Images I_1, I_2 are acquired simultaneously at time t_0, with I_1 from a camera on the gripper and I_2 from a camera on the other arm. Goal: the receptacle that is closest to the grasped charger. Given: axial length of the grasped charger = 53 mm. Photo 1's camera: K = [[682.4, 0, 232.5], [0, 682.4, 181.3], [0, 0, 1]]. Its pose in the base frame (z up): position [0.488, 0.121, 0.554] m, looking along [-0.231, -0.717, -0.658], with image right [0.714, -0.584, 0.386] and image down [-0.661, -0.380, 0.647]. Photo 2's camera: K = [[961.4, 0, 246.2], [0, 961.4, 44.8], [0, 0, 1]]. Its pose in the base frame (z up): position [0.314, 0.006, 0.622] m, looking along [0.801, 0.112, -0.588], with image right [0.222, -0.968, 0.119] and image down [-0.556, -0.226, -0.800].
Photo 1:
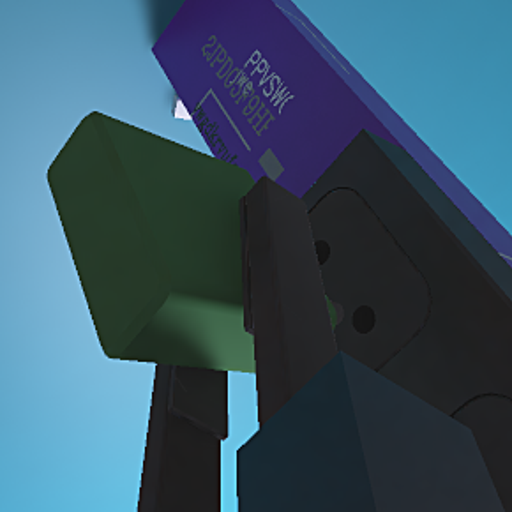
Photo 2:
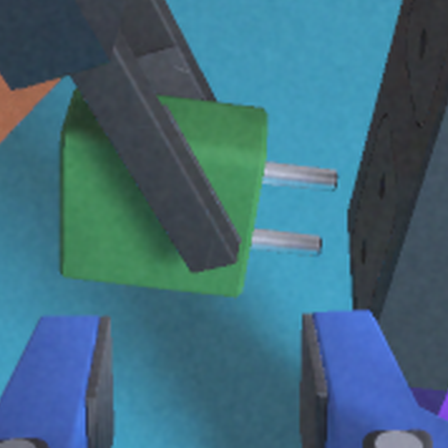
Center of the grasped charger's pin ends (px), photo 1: (313, 278)
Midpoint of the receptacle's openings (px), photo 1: (340, 284)
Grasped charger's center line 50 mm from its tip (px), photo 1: (112, 225)
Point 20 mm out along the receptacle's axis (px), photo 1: (278, 268)
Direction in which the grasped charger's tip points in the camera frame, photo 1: [0.70, 0.26, 0.66]
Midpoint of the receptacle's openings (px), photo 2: (372, 219)
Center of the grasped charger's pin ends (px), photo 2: (328, 214)
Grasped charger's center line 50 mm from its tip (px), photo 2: (82, 185)
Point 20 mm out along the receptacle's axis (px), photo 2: (275, 208)
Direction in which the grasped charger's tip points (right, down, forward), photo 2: [0.99, 0.12, 0.03]
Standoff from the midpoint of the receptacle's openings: 9.2 mm
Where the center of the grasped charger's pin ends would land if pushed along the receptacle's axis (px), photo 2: (372, 220)
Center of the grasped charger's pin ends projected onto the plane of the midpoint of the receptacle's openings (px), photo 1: (340, 284)
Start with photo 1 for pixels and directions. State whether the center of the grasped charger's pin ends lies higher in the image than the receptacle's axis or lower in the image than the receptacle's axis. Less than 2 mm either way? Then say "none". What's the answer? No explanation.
none
